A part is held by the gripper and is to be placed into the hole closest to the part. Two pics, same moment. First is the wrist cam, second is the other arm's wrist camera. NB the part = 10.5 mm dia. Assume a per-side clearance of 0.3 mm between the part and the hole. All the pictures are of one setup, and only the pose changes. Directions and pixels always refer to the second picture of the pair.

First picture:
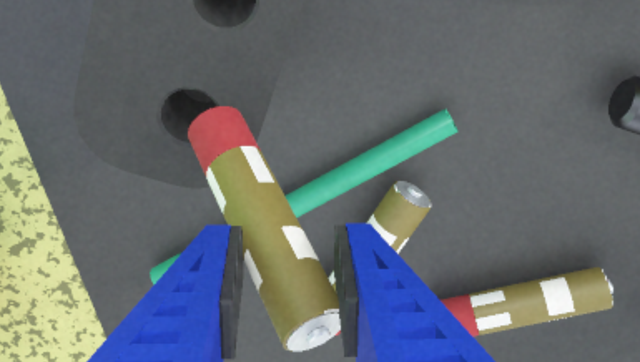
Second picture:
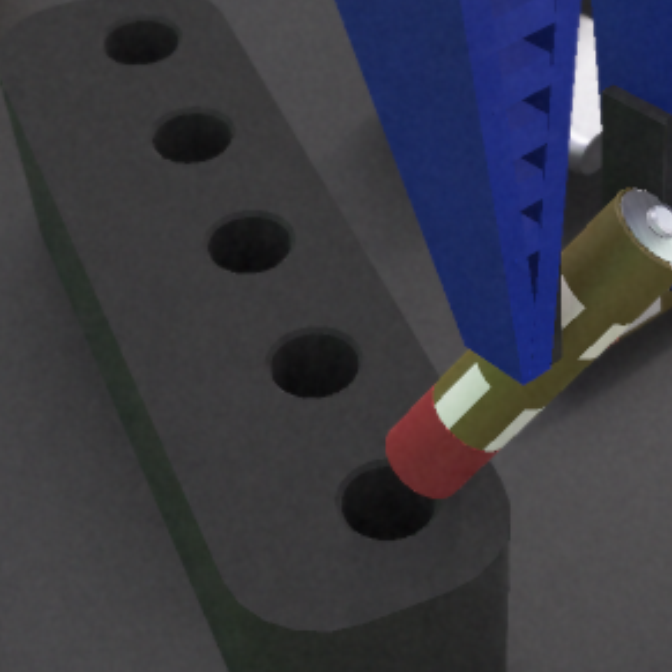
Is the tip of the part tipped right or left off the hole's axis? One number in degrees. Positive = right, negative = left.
-34
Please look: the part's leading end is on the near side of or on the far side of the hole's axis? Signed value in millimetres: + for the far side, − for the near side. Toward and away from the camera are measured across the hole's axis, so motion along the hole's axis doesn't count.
3.0
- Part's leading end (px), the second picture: (421, 462)
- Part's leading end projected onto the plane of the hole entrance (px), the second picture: (422, 477)

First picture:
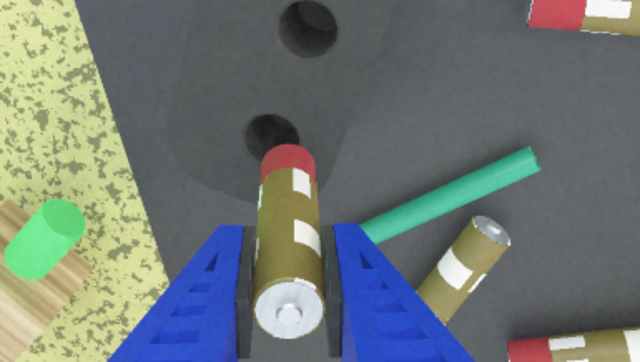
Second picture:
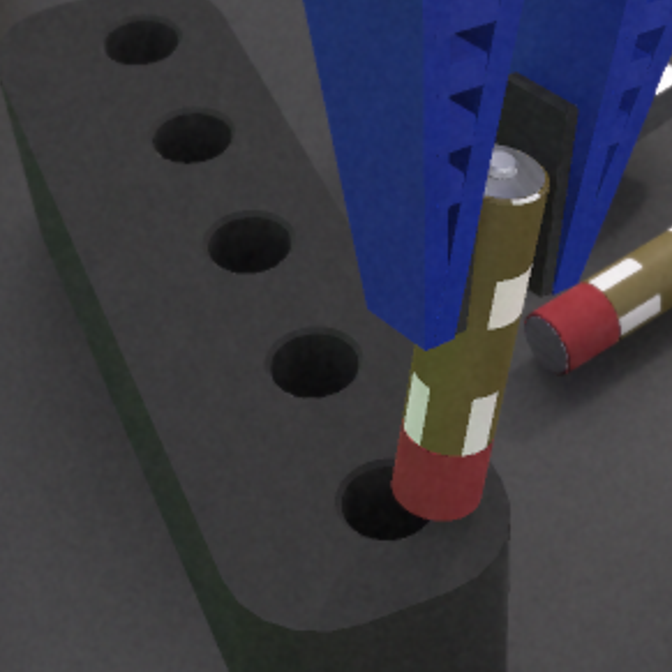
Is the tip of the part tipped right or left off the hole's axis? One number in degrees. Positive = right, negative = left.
-9
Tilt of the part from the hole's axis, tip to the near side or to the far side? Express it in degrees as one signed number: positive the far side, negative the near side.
-7
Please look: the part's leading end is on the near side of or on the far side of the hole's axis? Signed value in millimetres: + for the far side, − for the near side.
-0.9
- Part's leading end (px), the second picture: (436, 491)
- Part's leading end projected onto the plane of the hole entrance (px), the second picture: (436, 503)

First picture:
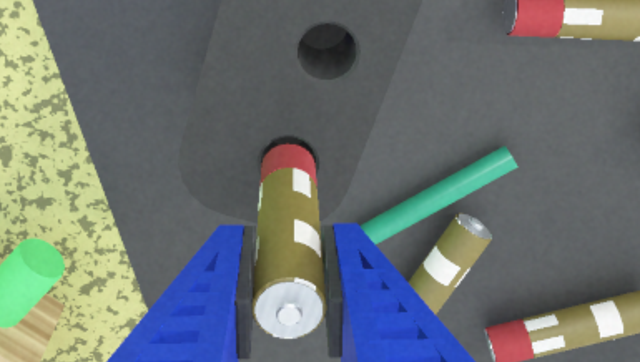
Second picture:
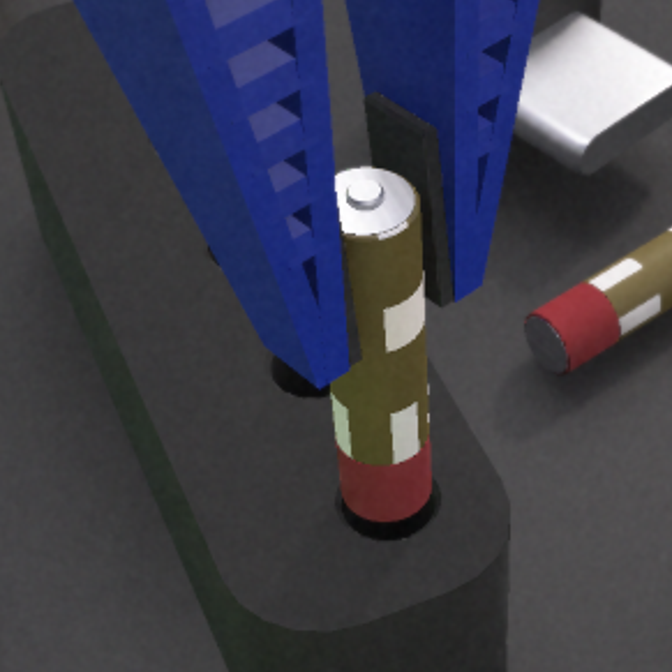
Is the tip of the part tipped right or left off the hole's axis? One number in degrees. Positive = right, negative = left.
0
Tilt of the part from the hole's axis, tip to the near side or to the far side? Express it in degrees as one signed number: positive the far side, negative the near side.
0
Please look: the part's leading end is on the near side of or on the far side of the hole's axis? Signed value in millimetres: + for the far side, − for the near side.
0.1
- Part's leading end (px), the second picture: (386, 488)
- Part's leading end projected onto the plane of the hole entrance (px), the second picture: (387, 498)
